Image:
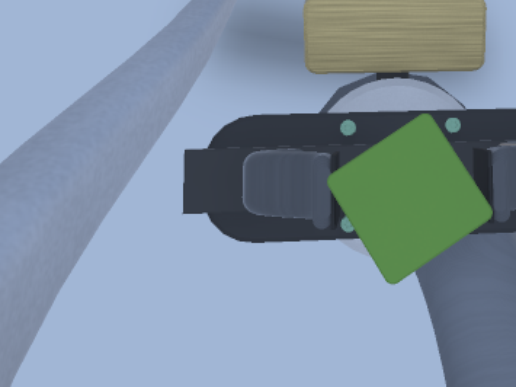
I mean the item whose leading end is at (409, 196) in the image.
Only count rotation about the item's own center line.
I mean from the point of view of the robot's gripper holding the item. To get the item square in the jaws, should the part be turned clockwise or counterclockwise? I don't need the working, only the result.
Counterclockwise
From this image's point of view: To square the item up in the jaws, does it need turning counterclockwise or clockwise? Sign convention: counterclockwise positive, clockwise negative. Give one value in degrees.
-31
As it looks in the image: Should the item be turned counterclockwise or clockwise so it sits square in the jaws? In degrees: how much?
31° clockwise
